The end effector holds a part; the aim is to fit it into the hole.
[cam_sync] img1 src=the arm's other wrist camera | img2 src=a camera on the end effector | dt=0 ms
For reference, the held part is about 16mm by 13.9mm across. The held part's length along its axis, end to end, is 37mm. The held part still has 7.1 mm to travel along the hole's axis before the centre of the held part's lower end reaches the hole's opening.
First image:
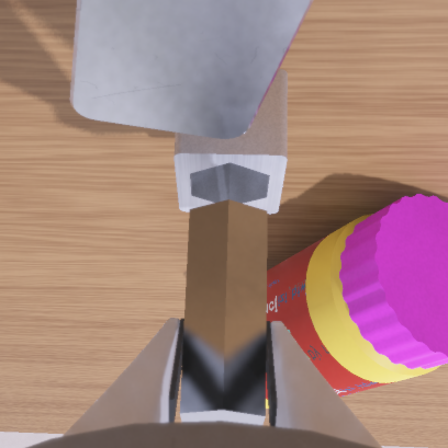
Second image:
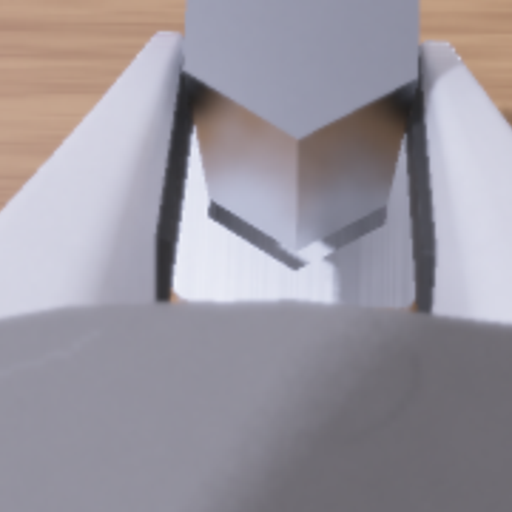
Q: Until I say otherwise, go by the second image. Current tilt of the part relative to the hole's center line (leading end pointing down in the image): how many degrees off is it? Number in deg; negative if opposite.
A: 0
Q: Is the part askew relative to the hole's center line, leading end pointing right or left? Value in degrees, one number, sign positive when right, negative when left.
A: 0
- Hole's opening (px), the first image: (229, 185)
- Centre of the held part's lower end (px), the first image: (228, 220)
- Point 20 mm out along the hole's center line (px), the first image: (226, 285)
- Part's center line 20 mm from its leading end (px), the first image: (225, 323)
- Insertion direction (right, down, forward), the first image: [0.05, -0.95, 0.32]
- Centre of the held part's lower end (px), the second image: (299, 151)
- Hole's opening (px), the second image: (298, 170)
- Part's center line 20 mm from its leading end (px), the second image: (300, 83)
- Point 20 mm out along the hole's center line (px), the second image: (300, 109)
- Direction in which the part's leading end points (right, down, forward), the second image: [0.04, 0.29, 0.96]
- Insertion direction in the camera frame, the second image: [0.04, 0.28, 0.96]
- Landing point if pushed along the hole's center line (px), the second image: (298, 170)
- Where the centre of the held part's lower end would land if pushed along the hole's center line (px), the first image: (229, 185)
